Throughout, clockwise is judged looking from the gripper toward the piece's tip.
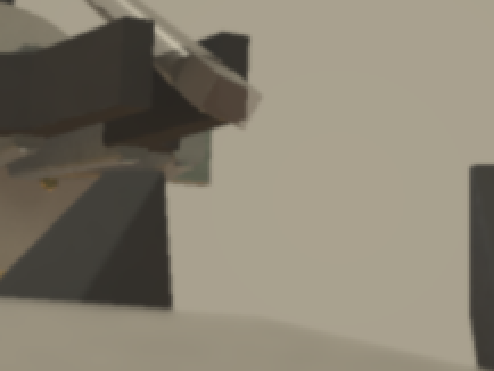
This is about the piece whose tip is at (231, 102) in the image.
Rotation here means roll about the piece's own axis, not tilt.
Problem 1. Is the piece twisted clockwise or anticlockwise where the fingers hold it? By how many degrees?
Anticlockwise, 16 degrees
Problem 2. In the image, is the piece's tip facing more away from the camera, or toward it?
Toward
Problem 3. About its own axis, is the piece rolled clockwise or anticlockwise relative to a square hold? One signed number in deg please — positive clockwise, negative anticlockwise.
-16
